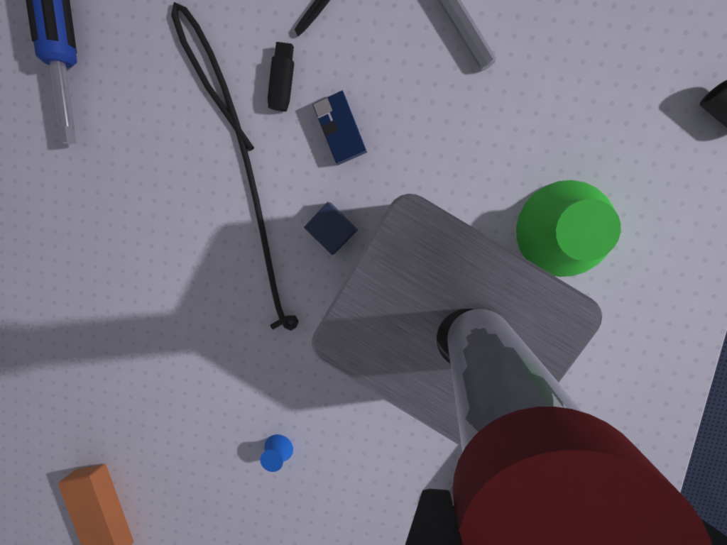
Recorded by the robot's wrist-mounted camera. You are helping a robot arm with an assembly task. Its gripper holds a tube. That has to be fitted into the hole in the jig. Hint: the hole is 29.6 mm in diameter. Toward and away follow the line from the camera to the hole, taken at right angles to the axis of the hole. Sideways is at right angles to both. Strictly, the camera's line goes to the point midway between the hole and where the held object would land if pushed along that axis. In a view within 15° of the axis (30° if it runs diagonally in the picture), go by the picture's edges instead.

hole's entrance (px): [468, 339]
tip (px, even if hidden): [479, 339]
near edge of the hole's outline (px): [452, 312]
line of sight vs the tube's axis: 16°
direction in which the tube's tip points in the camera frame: [0.17, -0.10, 0.98]
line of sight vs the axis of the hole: 19°
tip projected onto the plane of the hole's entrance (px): [477, 336]
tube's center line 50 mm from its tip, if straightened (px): [507, 385]
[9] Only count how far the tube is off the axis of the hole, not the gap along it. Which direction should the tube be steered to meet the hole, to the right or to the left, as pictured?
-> It should be steered to the left.
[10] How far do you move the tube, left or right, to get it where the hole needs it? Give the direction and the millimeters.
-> 4.4 mm left
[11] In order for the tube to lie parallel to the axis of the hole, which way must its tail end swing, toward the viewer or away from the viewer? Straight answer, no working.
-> away
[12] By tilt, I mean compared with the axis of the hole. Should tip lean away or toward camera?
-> toward
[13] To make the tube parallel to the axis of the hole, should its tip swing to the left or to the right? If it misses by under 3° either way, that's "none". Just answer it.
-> none
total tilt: 4°
